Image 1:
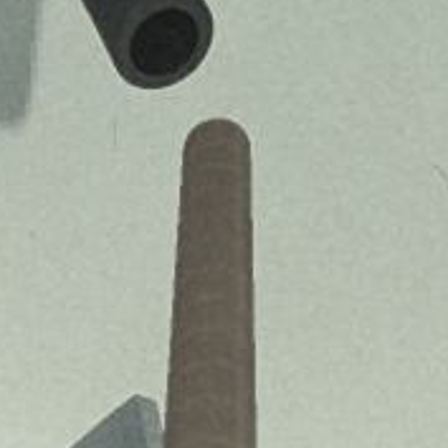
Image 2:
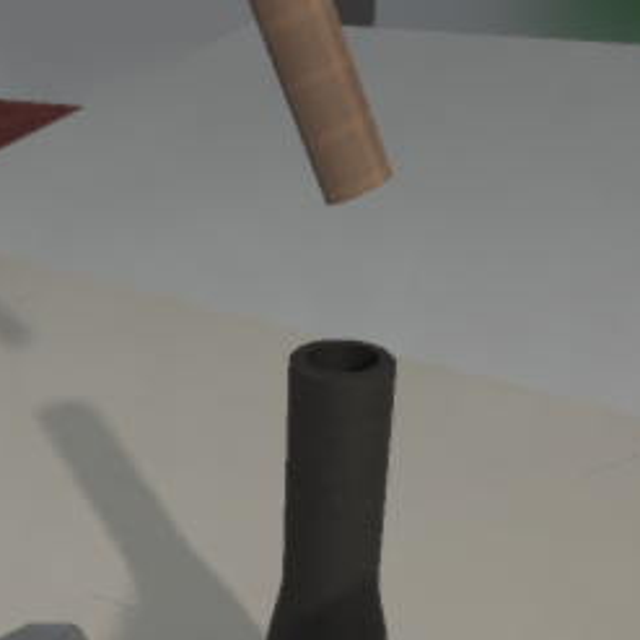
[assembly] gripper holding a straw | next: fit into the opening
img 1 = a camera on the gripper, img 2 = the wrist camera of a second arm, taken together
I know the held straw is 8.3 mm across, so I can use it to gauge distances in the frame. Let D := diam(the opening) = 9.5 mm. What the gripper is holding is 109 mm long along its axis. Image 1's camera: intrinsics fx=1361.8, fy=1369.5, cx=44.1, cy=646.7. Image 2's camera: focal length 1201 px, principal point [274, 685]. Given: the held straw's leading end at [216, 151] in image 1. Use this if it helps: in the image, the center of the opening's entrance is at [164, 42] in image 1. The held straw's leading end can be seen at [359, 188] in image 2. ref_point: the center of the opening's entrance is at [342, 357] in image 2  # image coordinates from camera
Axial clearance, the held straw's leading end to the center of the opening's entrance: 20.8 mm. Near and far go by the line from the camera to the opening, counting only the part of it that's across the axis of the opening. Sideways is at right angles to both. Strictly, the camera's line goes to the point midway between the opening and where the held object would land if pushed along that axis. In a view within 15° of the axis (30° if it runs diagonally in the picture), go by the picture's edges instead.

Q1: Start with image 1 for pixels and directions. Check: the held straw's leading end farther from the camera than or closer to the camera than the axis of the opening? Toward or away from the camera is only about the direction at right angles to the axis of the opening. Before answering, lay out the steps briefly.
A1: Image 1: leading end at [216, 151], opening at [164, 42]
Image 2: leading end at [359, 188], opening at [342, 357]
Let g be the gap along the axis, d the offset away from image 1's camera, and s the offset to the right in image 1
s ≈ -0.8 mm
In image 1 it looks 13.9 mm out along the axis: 0.61 g + 0.79 d = 13.9
In image 2 it looks 18.8 mm out along the axis: 0.93 g - 0.21 d + 0.3 s = 18.8
Solving: g = 20.8 mm, d = 1.5 mm
=> farther
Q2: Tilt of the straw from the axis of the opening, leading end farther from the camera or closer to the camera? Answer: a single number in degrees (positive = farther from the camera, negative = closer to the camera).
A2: 22
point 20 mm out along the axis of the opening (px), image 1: [215, 136]
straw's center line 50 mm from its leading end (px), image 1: [211, 369]
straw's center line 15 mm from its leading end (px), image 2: [309, 54]
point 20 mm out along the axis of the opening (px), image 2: [352, 192]
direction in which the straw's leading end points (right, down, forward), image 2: [0.40, 0.78, 0.48]
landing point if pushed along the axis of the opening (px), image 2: [349, 362]
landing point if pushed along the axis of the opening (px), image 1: [163, 54]
